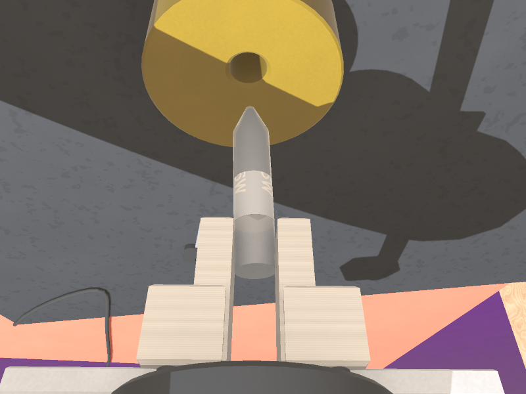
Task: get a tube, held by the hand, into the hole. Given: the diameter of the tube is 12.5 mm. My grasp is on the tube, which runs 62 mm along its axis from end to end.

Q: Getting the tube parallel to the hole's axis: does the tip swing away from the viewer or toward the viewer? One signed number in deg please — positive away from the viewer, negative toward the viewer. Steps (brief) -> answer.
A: Tip at (250, 109)
50 mm back along its center line: (254, 233)
If it were straight, that would be at (249, 226)
The difference has a component of 7.6 px away from the viewer
At about 1.76 px/mm, that's 7.6 / 1.76 = 4.3 mm
Its tail end leans asin(4.3 / 50) = 5° that way, so its tip points toward the viewer
=> 5

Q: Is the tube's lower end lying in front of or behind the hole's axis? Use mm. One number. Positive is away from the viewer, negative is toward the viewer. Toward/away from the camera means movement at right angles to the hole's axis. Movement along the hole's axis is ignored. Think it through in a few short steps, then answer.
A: Tip at (250, 109), hole at (248, 70)
Gap along the axis ≈ 9.6 mm
Pushed straight in, it lands at (250, 91)
Its miss has a component of 20.2 px away from the viewer
Scale that way ≈ 2.17 px/mm
Offset = 20.2 / 2.17 = 9.3 mm
=> 9.3
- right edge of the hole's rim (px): (267, 71)
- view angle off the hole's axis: 39°
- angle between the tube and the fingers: 8°
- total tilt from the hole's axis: 5°
